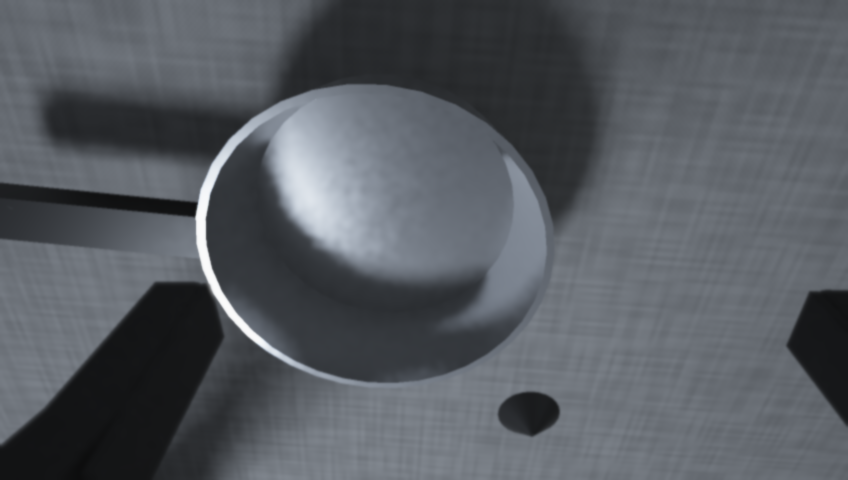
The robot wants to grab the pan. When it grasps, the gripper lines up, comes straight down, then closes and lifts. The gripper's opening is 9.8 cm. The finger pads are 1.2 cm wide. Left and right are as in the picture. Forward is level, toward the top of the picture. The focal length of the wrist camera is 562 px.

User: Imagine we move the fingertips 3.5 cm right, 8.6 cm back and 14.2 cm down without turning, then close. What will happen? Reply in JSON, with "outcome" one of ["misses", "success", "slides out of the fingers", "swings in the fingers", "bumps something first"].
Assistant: {"outcome": "swings in the fingers"}

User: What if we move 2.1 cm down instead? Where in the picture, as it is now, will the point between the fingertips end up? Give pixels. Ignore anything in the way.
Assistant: [493, 248]

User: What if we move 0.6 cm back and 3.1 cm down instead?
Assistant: [488, 248]

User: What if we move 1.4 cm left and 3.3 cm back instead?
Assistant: [418, 441]

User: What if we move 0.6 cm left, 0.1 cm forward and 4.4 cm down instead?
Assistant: [463, 194]
